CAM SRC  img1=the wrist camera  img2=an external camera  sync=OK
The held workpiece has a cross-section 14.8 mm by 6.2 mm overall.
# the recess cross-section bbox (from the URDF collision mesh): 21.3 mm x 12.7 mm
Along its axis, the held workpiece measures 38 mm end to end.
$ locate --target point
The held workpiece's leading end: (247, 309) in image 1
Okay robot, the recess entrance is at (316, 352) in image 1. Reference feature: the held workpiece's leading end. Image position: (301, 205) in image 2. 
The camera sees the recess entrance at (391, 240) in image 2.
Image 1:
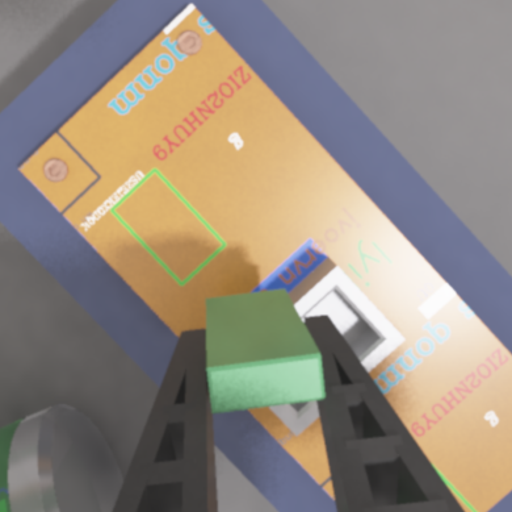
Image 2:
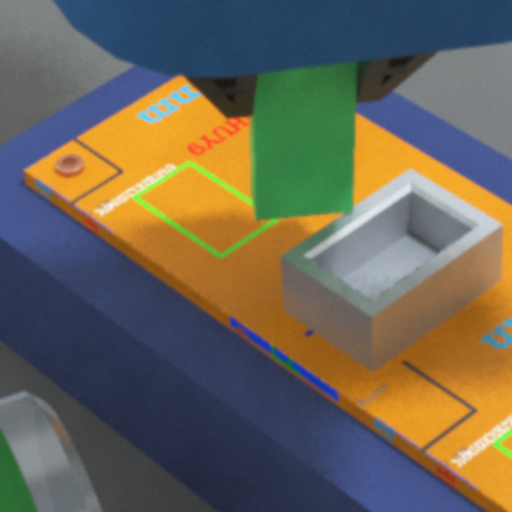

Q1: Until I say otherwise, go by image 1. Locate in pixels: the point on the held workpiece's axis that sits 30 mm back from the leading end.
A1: (261, 363)
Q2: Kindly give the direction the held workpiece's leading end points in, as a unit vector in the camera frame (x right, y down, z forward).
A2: [-0.04, -0.09, 0.99]
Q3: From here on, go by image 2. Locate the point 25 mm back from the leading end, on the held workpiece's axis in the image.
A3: (302, 76)
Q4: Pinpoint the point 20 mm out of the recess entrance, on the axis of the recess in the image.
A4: (389, 136)
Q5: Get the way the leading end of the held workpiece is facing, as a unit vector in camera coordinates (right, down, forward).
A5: [0.06, 0.73, 0.68]
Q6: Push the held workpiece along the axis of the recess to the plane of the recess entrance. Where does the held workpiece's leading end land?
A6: (301, 207)
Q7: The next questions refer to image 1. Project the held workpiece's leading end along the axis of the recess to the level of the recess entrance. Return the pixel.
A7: (247, 308)
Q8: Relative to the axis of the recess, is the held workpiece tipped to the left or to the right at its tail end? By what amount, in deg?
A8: right, 2°
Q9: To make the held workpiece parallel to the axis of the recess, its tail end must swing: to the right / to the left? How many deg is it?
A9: left, 2°
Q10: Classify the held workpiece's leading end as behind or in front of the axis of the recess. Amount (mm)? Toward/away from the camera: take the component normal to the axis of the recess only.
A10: in front, 11.5 mm
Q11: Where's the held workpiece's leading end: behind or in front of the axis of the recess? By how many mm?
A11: in front, 11.5 mm
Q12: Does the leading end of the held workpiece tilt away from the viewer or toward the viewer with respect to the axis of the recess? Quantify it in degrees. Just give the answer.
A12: toward, 1°
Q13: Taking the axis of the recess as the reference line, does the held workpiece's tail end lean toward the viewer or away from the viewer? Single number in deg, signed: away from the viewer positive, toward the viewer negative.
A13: 1
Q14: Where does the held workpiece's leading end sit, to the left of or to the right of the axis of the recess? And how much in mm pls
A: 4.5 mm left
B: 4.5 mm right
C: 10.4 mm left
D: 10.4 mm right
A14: C
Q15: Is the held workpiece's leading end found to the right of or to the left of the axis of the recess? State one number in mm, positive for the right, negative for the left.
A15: -10.4
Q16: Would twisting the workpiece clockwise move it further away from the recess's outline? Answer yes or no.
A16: Yes
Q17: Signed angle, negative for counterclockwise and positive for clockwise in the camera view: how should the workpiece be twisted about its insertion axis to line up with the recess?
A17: -36°
